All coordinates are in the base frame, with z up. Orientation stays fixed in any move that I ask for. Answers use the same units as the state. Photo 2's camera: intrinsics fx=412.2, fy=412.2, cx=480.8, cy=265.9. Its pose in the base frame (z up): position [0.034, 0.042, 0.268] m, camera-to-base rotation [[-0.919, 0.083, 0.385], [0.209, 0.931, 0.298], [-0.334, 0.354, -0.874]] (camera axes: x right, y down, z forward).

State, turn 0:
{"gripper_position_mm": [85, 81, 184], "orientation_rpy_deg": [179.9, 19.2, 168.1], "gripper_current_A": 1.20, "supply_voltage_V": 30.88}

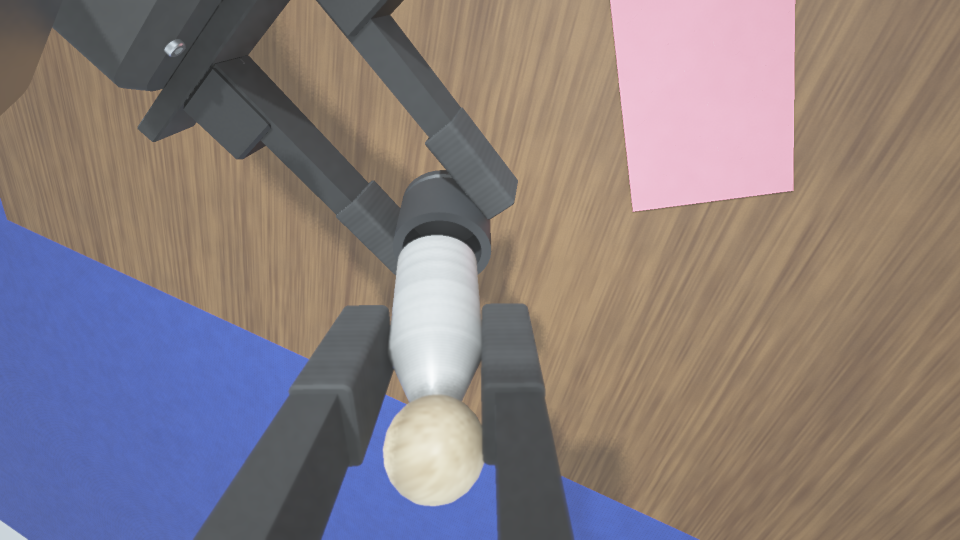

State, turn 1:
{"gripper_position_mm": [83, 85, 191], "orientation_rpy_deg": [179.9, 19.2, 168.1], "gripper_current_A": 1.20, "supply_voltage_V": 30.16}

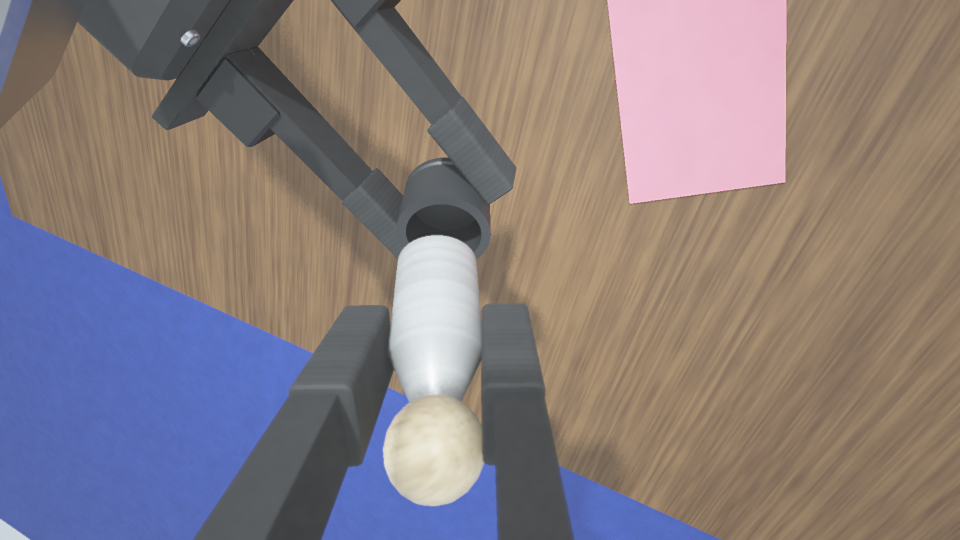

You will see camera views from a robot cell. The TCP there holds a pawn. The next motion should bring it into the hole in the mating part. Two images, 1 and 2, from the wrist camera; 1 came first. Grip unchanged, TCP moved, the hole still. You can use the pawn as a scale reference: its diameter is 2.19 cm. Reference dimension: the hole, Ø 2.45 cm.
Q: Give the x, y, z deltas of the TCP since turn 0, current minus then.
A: [-2, 4, 7]
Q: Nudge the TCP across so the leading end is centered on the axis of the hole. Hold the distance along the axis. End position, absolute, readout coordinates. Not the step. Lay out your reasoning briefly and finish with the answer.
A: Now at [83, 85, 191]
Move by [2, 5, -2]
x: 83 + 2 = 85
y: 85 + 5 = 90
z: 191 - 2 = 189
Final answer: [85, 90, 189]
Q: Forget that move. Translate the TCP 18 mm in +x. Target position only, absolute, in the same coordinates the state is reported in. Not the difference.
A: [101, 85, 191]
